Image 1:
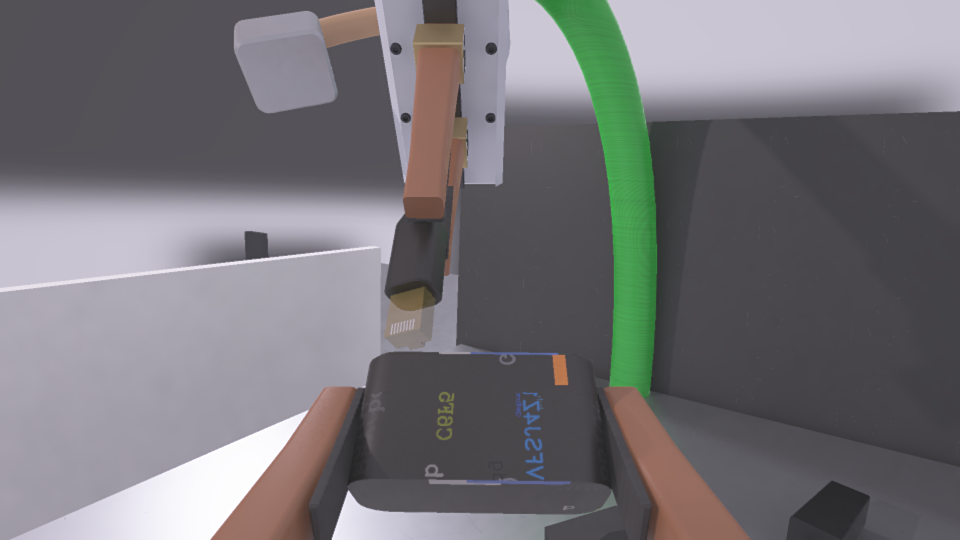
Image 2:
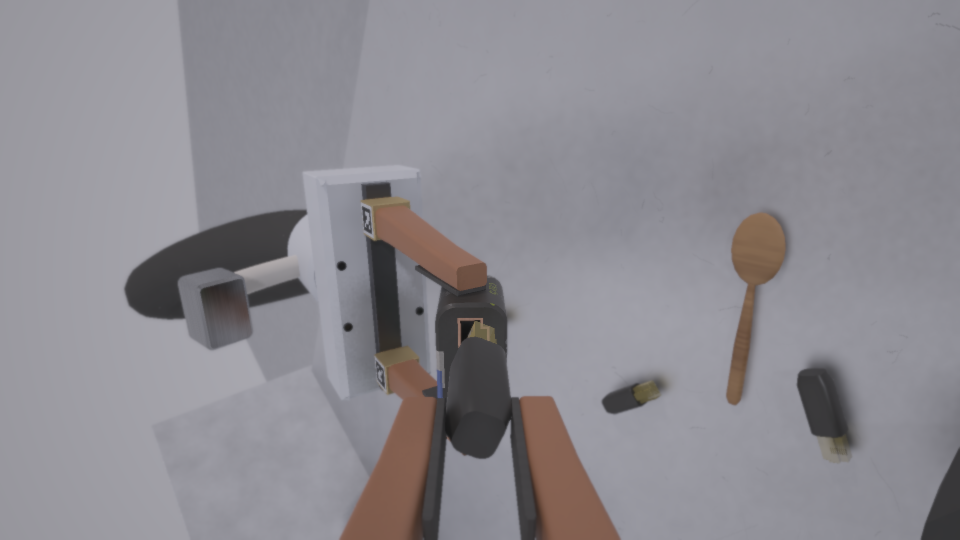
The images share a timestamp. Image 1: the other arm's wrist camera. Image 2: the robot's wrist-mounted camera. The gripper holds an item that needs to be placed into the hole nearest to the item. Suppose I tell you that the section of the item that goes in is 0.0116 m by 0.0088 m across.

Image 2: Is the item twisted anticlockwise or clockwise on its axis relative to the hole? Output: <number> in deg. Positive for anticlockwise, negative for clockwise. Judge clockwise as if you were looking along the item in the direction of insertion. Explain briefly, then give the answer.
Across its tip, its midline runs from [465, 334] to [490, 343]
Matched to the hole, that would run from [463, 339] to [491, 339]
So it's rolled about 23° clockwise
Answer: -23
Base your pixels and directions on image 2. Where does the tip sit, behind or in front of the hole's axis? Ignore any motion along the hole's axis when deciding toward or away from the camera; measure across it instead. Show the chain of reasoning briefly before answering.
Image 2: tip at [477, 339], hole at [470, 336]
Image 1: tip at [407, 339], hole at [419, 373]
Let g be the gap along the axis, d the offset away from image 2's camera, and s the offset to the right in image 2
s ≈ 2.4 mm
In image 2 it looks 1.0 mm out along the axis: 0.44 g + 0.9 d - 0.01 s = 1.0
In image 1 it looks 9.1 mm out along the axis: 0.89 g + 0.08 d - 0.46 s = 9.1
Solving: g = 11.9 mm, d = -4.7 mm
Answer: In front
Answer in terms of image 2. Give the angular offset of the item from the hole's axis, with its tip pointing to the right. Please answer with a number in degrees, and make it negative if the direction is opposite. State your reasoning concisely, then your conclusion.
Tip at [477, 339]
30 mm back along its center line: [478, 390]
If it were straight, that would be at [478, 390]
The difference has a component of 0.0 px to the right
At about 3.78 px/mm, that's 0.0 / 3.78 = 0.0 mm
Its rear end leans asin(0.0 / 30) = 0° that way
Answer: 0
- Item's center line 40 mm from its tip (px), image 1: [421, 236]
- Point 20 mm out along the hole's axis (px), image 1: [426, 311]
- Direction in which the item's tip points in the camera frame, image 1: [-0.02, 0.77, -0.64]
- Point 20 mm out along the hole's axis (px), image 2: [470, 364]
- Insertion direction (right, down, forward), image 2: [-0.01, -0.32, 0.95]
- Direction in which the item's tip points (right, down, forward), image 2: [-0.01, -0.32, 0.95]
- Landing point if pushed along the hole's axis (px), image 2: [477, 323]
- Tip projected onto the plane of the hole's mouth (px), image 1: [402, 377]
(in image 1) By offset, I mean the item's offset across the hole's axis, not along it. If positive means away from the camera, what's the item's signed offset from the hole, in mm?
+3.2 mm
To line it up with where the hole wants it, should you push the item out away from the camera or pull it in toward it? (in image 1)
Pull in
